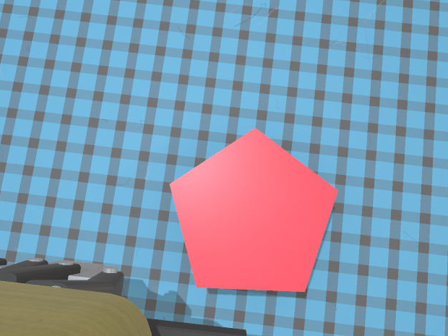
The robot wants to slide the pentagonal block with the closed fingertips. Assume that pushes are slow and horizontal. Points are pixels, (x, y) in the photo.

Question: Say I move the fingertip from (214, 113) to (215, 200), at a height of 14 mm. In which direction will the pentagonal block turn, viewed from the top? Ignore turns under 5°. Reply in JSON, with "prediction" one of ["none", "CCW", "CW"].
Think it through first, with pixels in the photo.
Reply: In the photo, it goes mostly down.
The center of mass is at (251, 215).
The push's line passes left of the center of mass.
Pushing down, left of the center of mass, turns it counterclockwise.
Answer: {"prediction": "CCW"}
